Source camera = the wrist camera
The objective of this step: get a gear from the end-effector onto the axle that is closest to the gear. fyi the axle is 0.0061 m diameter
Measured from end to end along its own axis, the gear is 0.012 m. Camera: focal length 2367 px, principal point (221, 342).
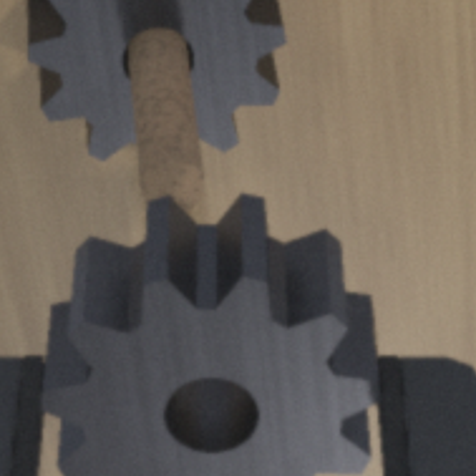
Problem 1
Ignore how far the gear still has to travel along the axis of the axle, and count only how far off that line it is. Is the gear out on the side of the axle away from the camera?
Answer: No
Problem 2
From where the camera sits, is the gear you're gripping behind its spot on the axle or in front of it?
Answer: In front
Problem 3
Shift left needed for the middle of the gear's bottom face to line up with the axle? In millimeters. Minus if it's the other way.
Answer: 1.9
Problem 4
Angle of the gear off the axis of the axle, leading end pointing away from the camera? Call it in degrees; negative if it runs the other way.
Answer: 0
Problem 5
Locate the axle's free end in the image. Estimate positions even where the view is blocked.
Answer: (172, 187)
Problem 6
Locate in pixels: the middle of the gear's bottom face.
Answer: (212, 327)
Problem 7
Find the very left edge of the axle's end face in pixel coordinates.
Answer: (140, 191)
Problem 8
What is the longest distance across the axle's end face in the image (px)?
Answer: 64 px
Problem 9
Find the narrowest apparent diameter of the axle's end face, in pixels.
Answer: 54 px
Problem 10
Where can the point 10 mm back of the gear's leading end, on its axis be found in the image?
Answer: (211, 402)
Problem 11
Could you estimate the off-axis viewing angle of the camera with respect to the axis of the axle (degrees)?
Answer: 32°
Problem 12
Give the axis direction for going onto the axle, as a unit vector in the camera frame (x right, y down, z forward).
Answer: [-0.08, -0.59, 0.81]
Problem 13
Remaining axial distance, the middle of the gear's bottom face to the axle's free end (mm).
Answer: 31.5 mm
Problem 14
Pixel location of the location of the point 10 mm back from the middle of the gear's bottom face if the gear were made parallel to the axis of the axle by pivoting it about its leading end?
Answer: (221, 402)
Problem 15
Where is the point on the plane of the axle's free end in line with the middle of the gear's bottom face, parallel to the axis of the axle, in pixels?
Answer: (186, 128)
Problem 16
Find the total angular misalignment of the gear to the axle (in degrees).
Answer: 4°
